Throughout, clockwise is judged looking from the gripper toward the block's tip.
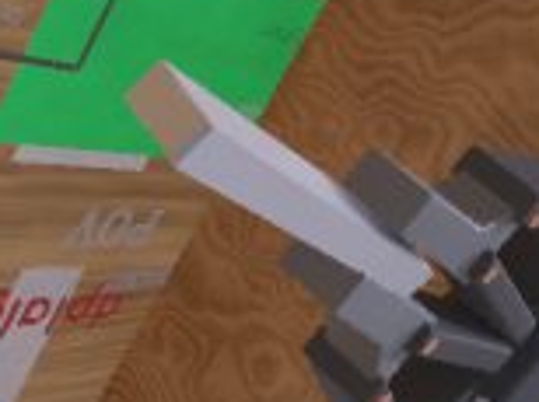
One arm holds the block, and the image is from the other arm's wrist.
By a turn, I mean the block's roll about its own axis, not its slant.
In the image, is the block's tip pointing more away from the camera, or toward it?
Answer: toward
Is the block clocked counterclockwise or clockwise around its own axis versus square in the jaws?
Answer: counterclockwise
